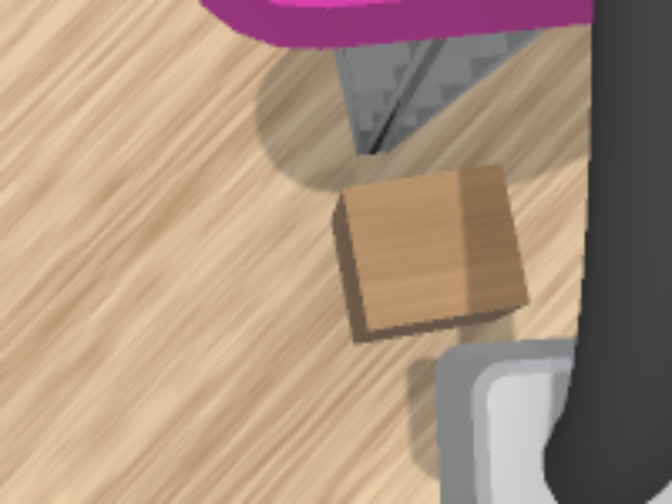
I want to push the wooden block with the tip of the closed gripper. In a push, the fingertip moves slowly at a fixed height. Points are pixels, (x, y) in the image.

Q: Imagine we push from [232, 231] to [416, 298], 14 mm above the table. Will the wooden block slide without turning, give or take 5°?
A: No.
